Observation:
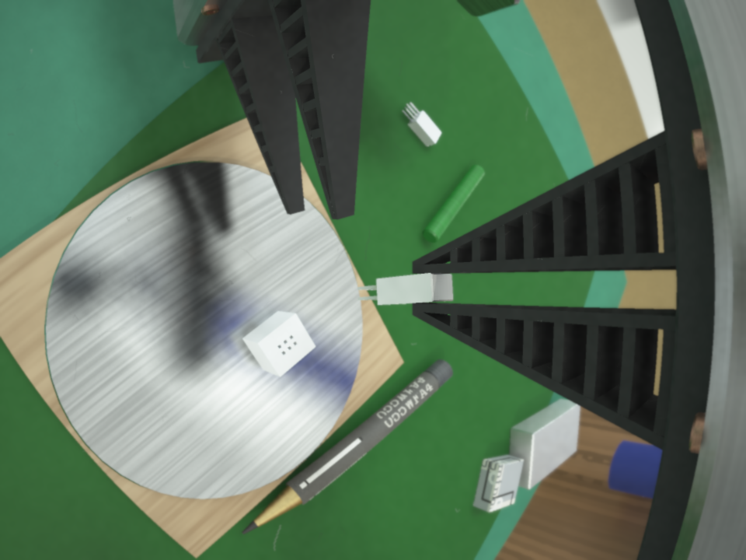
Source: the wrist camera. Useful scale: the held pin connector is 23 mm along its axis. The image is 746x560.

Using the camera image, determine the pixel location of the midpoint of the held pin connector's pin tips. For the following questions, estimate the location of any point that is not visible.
(365, 293)
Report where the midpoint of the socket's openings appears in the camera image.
(287, 345)
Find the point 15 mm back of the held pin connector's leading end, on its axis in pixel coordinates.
(413, 289)
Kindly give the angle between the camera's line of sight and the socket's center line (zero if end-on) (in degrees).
28
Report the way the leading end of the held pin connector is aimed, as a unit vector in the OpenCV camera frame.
[-0.75, 0.07, 0.65]
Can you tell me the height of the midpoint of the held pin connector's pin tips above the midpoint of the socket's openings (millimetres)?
36
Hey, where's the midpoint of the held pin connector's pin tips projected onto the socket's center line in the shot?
(353, 362)
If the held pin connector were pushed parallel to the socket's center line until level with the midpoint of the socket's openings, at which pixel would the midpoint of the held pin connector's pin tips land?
(297, 291)
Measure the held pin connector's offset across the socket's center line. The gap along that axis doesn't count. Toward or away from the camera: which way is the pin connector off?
Away from the camera
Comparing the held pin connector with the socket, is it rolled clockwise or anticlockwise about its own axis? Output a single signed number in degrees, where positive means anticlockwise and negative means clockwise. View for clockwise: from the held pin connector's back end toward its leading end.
-33
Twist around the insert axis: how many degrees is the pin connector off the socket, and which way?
33°, clockwise
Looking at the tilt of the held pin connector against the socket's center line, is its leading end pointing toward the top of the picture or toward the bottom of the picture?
down
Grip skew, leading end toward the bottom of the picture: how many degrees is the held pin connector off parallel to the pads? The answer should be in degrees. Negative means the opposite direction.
4
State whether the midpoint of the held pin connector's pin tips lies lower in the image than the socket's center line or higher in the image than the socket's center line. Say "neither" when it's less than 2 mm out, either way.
higher
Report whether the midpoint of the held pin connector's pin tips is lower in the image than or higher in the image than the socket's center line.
higher
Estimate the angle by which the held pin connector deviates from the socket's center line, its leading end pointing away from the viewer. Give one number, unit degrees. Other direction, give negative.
-9
